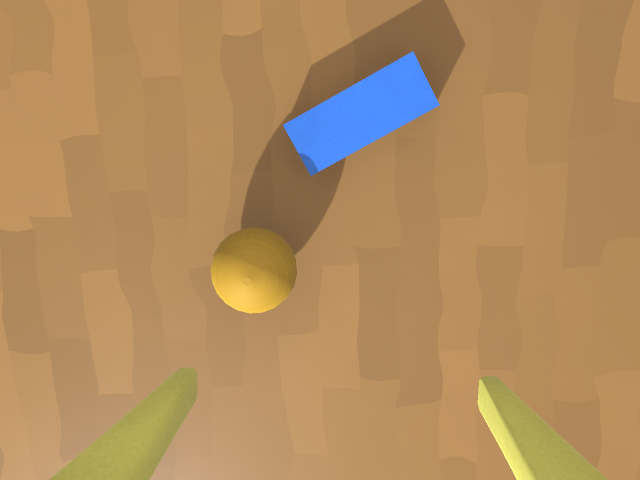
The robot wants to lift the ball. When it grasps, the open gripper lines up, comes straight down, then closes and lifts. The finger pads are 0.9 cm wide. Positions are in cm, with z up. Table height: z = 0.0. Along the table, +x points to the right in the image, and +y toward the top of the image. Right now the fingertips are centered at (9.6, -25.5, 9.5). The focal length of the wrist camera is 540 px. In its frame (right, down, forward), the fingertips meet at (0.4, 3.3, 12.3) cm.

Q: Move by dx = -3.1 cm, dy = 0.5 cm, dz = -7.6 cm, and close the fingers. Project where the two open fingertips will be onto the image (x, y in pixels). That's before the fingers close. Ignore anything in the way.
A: (166, 273) and (340, 277)

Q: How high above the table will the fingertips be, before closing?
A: 1.9 cm

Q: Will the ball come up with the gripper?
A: Yes.
